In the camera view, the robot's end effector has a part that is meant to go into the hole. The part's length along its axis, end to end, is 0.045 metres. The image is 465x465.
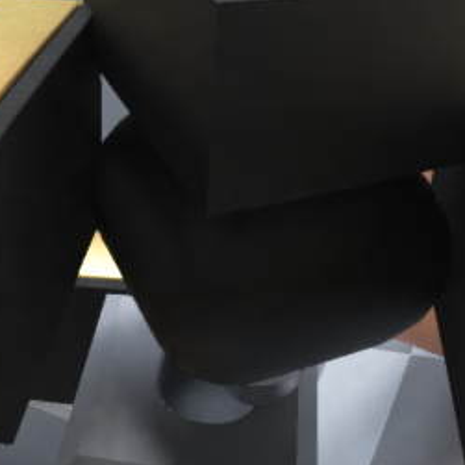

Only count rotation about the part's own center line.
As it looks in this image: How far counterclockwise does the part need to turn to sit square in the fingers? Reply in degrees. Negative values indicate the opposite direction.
-29
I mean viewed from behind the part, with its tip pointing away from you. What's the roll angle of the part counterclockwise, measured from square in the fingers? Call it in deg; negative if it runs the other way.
29
